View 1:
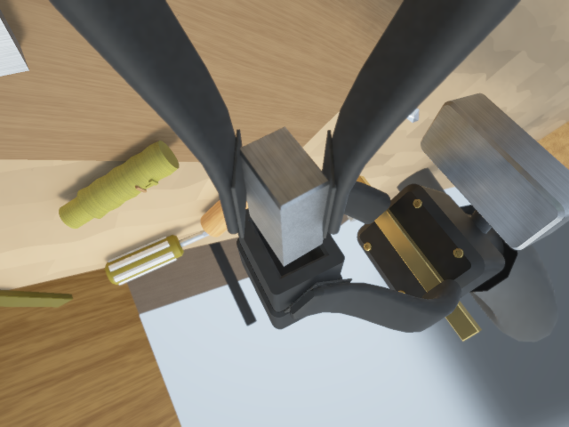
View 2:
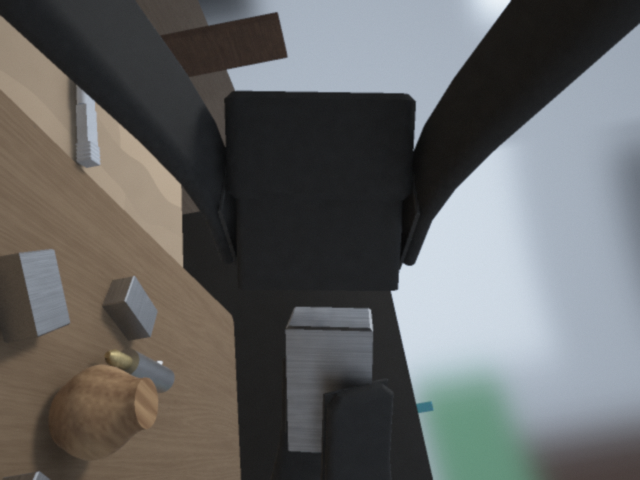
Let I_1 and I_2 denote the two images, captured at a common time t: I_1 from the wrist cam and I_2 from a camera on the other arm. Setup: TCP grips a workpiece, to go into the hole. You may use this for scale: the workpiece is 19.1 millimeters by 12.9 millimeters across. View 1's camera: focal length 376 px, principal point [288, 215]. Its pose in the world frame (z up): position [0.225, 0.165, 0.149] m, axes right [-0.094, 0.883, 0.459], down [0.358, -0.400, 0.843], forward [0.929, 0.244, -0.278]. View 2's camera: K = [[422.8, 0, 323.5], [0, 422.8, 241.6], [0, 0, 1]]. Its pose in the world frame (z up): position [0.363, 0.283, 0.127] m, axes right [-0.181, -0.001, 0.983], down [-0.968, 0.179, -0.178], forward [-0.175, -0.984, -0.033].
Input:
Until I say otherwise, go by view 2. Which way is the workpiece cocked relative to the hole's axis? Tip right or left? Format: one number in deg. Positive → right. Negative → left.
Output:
-1
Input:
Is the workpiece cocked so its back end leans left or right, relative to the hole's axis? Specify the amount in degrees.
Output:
Right, 1 degree
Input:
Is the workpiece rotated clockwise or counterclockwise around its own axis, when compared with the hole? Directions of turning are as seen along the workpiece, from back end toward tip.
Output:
Counterclockwise
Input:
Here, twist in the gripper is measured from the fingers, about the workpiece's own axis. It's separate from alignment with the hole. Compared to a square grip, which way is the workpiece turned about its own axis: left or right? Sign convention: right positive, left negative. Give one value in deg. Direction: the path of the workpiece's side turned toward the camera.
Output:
-32
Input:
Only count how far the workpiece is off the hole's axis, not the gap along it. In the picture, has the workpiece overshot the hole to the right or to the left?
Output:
It has overshot to the right.
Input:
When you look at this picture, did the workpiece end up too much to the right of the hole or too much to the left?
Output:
right
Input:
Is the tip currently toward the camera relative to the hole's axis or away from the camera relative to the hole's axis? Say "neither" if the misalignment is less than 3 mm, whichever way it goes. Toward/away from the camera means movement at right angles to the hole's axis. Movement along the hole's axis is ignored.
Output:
neither
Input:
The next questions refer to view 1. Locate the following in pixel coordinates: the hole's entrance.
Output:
[287, 236]
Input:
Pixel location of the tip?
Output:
[285, 230]
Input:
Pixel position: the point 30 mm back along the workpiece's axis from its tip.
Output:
[282, 168]
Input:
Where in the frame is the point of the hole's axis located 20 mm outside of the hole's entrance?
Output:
[286, 203]
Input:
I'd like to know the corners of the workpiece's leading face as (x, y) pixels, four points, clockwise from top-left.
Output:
[252, 217], [286, 199], [319, 243], [284, 264]
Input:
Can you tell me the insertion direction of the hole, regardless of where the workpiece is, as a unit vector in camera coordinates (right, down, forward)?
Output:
[0.01, 0.51, 0.86]
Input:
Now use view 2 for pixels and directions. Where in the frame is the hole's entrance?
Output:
[318, 272]
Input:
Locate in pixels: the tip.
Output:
[330, 316]
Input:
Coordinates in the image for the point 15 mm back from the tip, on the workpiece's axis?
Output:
[330, 375]
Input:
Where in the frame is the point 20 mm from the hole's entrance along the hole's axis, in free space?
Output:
[317, 356]
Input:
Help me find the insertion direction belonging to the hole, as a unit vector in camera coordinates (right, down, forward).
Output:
[0.01, -0.98, -0.19]
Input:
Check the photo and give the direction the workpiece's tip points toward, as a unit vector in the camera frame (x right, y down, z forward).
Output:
[0.00, -0.98, -0.20]
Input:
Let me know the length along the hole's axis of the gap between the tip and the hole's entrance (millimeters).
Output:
11 mm
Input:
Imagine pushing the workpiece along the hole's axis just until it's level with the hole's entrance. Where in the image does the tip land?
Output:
[331, 270]
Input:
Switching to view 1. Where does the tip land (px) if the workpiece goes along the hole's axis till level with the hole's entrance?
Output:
[286, 246]
